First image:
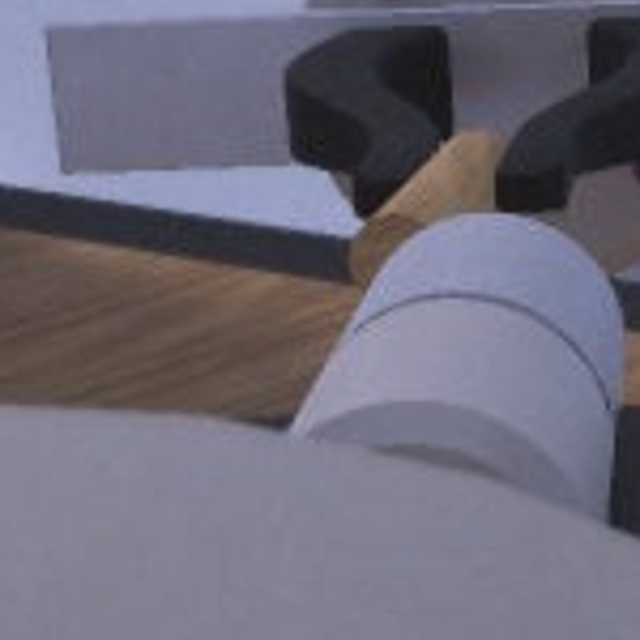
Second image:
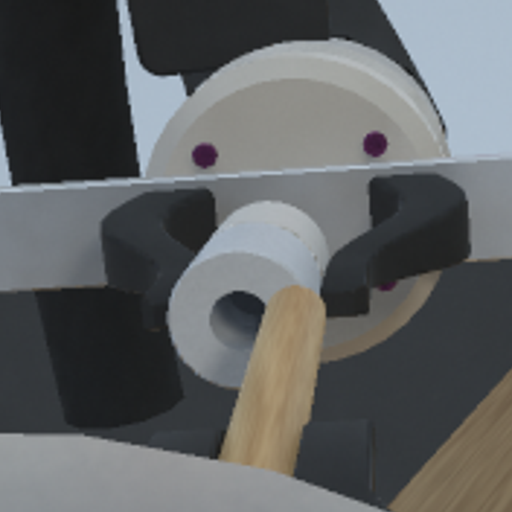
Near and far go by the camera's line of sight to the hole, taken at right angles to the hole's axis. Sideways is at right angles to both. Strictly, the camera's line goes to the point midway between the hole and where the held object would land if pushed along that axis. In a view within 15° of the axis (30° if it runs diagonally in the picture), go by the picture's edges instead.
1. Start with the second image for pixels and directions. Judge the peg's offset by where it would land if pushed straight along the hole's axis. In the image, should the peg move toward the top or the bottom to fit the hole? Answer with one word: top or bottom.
bottom
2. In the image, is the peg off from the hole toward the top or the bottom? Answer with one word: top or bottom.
top
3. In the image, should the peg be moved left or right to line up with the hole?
Left
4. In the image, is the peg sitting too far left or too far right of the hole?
Right
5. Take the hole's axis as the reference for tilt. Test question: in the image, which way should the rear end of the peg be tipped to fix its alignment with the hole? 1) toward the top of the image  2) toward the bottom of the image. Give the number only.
1
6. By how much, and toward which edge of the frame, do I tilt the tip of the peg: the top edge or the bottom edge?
5° toward the bottom edge
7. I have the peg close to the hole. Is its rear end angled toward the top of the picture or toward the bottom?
Bottom
